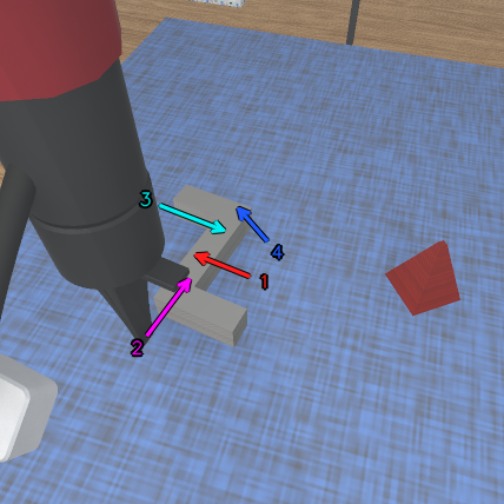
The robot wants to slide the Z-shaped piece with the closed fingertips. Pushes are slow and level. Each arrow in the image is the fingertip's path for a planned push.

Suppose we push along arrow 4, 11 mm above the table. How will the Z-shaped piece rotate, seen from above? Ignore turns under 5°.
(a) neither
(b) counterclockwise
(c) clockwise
b
